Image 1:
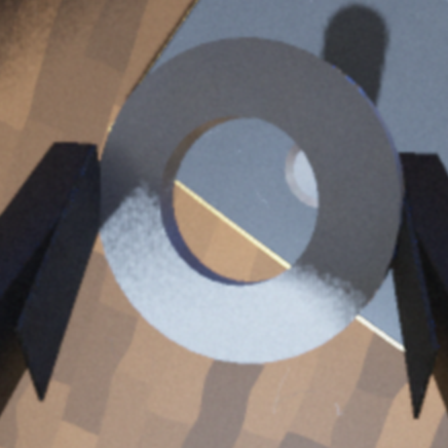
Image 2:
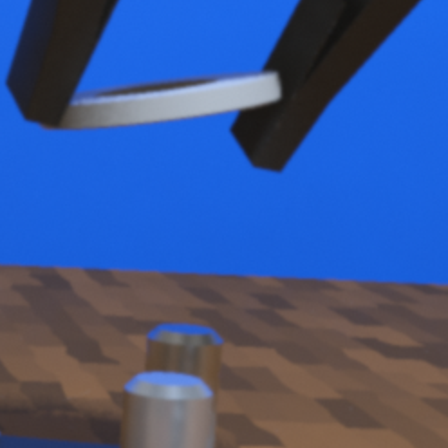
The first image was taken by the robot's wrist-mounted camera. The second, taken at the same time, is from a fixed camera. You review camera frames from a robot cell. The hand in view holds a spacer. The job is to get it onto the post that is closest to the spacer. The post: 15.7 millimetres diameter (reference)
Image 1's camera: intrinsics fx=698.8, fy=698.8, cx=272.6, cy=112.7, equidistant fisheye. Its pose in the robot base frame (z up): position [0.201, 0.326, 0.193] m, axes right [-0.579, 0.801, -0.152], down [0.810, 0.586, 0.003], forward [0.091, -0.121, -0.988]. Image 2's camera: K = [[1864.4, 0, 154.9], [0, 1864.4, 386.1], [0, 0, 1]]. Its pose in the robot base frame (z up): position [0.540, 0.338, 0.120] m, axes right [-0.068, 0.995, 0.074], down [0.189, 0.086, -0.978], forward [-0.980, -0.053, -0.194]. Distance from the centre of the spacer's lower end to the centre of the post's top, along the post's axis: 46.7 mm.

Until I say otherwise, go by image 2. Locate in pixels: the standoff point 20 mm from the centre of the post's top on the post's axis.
x=177, y=267
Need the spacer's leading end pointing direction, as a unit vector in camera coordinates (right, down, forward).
[0.12, 0.97, 0.22]
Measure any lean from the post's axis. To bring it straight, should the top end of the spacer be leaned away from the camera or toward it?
Lean it 2 degrees away from the camera.
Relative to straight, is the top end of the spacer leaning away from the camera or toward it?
It leans 2 degrees toward the camera.
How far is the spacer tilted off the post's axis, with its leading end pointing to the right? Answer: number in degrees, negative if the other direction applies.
11
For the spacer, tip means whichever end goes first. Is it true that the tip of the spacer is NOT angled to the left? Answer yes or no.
yes
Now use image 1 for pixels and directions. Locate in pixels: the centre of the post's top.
x=323, y=170
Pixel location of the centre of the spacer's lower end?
x=246, y=200
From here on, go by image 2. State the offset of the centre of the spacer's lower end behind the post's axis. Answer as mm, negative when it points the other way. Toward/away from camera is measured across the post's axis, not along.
-3
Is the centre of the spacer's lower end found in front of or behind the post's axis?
in front
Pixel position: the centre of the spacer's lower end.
x=159, y=112
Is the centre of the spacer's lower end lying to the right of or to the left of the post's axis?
left
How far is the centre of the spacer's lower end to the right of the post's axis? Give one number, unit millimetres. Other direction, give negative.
-5
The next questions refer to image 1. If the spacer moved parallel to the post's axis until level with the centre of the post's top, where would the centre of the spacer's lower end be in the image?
x=291, y=170
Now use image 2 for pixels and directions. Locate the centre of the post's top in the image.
x=169, y=379
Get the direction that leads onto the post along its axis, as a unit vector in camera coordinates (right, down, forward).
[-0.07, 0.98, 0.19]
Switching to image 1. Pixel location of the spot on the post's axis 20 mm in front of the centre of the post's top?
x=313, y=180
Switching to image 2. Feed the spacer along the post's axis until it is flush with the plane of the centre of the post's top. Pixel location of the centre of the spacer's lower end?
x=139, y=380
